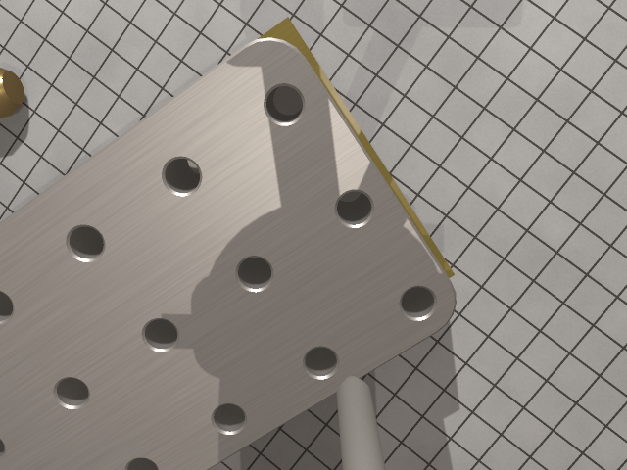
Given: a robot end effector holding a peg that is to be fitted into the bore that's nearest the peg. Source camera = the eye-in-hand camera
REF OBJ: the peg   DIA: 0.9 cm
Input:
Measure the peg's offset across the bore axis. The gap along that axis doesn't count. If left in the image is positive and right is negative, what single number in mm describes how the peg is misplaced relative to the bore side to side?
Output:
-8 mm

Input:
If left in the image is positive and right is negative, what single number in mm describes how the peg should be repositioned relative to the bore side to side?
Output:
+8 mm

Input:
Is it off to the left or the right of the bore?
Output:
right

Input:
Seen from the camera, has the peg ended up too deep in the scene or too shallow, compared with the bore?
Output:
Too shallow

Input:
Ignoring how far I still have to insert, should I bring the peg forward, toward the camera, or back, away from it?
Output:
I should bring it back.

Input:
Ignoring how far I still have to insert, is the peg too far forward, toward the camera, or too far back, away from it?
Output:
It's too far forward.
